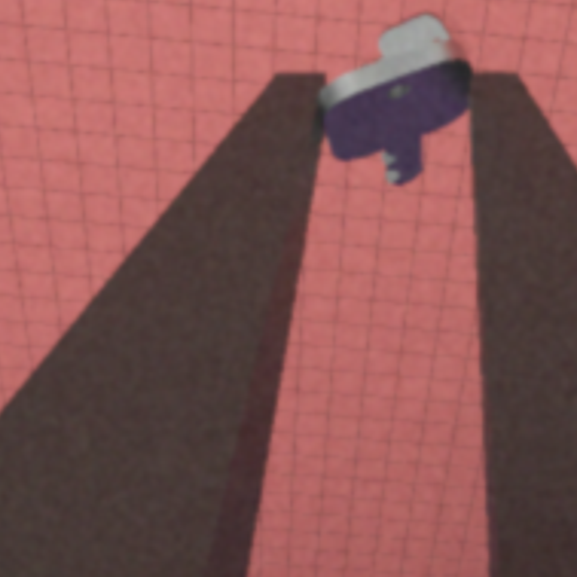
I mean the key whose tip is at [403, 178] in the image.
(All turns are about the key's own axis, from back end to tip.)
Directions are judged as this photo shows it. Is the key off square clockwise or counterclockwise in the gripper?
counterclockwise
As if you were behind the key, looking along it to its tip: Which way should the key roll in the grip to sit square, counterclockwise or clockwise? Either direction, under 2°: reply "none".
clockwise
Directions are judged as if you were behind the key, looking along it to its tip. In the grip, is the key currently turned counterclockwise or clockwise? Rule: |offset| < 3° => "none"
counterclockwise
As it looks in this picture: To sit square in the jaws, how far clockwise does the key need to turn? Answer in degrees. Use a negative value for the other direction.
+22
